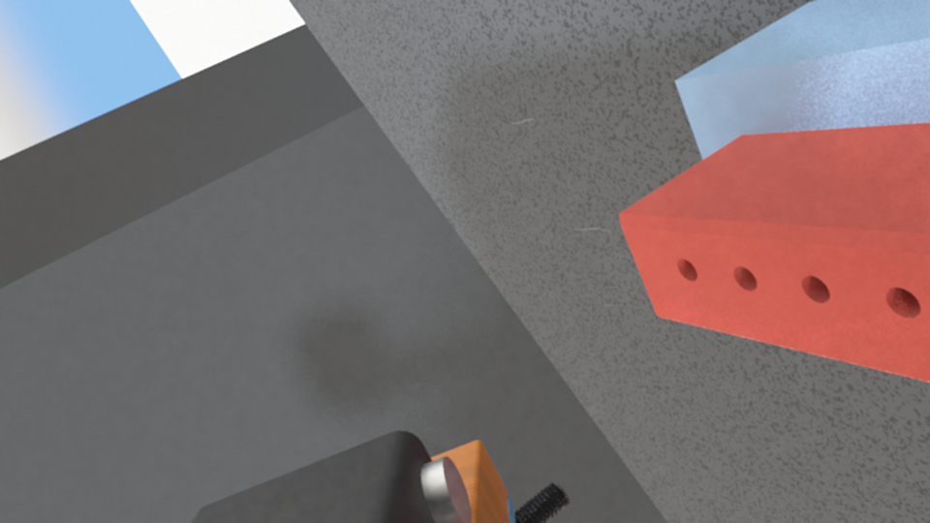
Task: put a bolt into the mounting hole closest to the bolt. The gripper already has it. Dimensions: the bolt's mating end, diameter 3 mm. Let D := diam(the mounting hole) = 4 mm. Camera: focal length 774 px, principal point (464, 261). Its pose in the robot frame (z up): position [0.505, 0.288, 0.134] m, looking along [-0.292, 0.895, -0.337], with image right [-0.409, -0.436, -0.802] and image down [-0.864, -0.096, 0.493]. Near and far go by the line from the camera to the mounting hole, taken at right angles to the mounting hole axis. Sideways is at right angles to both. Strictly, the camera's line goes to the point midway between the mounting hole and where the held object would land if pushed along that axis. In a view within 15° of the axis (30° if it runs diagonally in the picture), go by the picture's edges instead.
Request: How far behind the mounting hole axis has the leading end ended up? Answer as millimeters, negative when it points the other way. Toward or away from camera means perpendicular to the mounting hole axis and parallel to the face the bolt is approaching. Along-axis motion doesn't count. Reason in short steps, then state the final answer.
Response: Leading end at (560, 492), mounting hole at (815, 289)
Gap along the axis ≈ 40.7 mm
Pushed straight in, it lands at (806, 300)
Its miss has a component of 13.7 px away from the viewer
Scale that way ≈ 5.18 px/mm
Offset = 13.7 / 5.18 = 2.6 mm
=> +2.6

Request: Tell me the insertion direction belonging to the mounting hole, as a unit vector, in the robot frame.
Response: [0.00, 0.00, -1.00]

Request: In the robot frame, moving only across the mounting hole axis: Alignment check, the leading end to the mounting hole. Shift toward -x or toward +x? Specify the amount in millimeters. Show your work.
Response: Move toward the bottom of the picture ≈ -0.3 mm, along [-0.81, -0.59, 0.00]
Move away from the viewer ≈ -2.6 mm, along [-0.59, 0.81, 0.00]
x: -0.3 × -0.81 + -2.6 × -0.59 = 1.8 mm
=> 1.8 mm +x

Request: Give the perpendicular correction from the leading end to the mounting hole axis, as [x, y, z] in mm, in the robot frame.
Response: [1.8, -1.9, 0.0]

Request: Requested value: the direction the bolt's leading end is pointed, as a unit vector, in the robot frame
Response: [0.01, 0.02, -1.00]

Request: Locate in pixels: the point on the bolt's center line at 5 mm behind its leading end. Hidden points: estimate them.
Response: (525, 520)

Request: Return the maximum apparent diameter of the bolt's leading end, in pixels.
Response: 29

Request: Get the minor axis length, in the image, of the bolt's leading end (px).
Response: 8

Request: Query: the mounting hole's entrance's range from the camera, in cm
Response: 10.4 cm

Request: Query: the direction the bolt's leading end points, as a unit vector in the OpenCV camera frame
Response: [0.79, -0.50, 0.35]

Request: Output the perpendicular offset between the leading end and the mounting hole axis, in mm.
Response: 2.7
